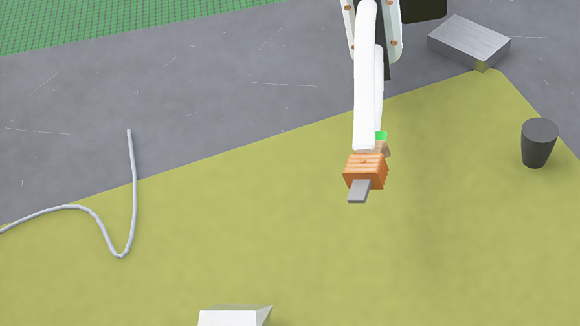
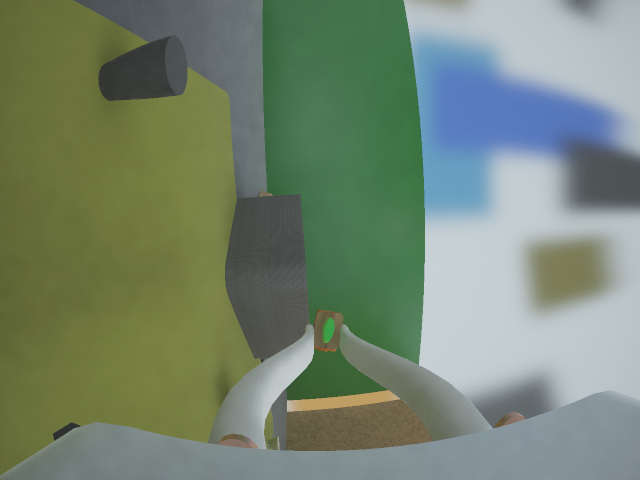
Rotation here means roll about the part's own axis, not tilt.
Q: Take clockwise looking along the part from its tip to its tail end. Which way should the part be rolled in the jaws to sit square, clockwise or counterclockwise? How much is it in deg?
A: Clockwise, 10°

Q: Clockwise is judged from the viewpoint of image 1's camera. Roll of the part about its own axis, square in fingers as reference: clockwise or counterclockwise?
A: Counterclockwise
